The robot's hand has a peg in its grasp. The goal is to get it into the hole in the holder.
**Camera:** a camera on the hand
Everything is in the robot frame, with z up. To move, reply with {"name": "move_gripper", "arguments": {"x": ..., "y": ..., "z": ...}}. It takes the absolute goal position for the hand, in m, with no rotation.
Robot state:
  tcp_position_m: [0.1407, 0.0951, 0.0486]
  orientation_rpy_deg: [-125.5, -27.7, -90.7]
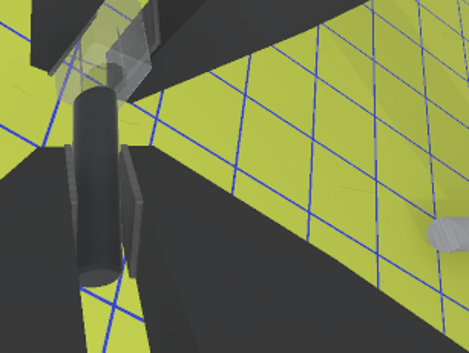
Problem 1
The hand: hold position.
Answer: {"name": "move_gripper", "arguments": {"x": 0.1407, "y": 0.0951, "z": 0.0486}}
